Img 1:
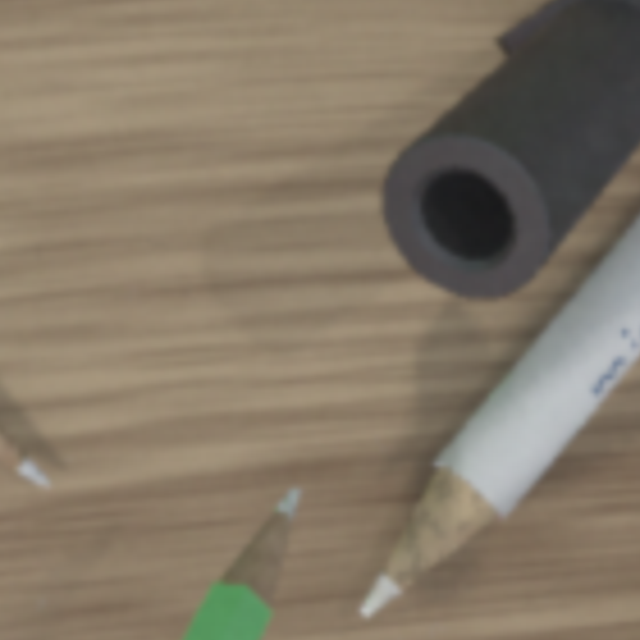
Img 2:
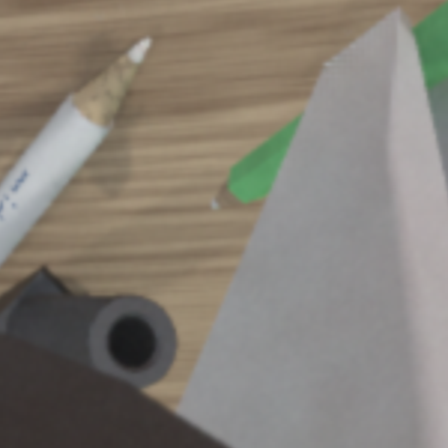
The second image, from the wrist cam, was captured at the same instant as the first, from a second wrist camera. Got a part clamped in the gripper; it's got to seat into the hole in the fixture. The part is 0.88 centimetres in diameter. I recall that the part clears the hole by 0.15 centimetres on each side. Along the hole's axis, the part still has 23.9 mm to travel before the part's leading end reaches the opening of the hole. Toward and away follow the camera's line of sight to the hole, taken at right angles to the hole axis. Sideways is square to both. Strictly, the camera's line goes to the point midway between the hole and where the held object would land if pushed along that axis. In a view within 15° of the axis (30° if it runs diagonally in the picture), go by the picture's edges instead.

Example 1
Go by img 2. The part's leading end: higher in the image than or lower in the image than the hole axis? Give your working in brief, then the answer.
Leading end at [212, 205], hole at [134, 342]
Gap along the axis ≈ 23.9 mm
Pushed straight in, it lands at [163, 213]
Its miss has a component of 127.2 px toward the top of the picture
Scale that way ≈ 4.35 px/mm
Offset = 127.2 / 4.35 = 29.2 mm
So: higher
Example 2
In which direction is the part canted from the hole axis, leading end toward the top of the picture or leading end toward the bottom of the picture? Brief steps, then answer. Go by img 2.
Leading end at [212, 205]
50 mm back along its center line: [309, 138]
If it were straight, that would be at [350, 180]
The difference has a component of 43.1 px toward the top of the picture
At about 5.73 px/mm, that's 43.1 / 5.73 = 7.5 mm
Its tail end leans asin(7.5 / 50) = 9° that way, so its leading end points toward the bottom of the picture
So: down
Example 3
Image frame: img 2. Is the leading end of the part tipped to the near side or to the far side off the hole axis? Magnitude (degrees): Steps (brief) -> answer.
Leading end at [212, 205]
50 mm back along its center line: [309, 138]
If it were straight, that would be at [350, 180]
The difference has a component of 33.3 px to the near side
At about 4.79 px/mm, that's 33.3 / 4.79 = 7.0 mm
Its tail end leans asin(7.0 / 50) = 8° that way, so its leading end points to the far side
So: 8° to the far side
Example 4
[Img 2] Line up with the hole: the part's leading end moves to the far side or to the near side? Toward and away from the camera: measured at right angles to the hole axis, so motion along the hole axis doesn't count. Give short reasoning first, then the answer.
Img 2: leading end at [212, 205], hole at [134, 342]
Img 1: leading end at [295, 490], hole at [463, 219]
Let g be the gap along the axis, d the offset away from img 2's camera, and s the offset downward in img 2
s ≈ -29.2 mm
In img 2 it looks 14.5 mm out along the axis: 0.41 g + 0.9 d + 0.13 s = 14.5
In img 1 it looks 7.9 mm across the axis (right is positive): -0.84 d - 0.54 s = 7.9
Solving: g = 24.1 mm, d = 9.4 mm
So: near side
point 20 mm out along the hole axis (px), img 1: [397, 288]
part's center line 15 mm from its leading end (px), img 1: [253, 576]
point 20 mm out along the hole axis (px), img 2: [174, 345]
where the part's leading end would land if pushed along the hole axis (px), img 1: [376, 398]
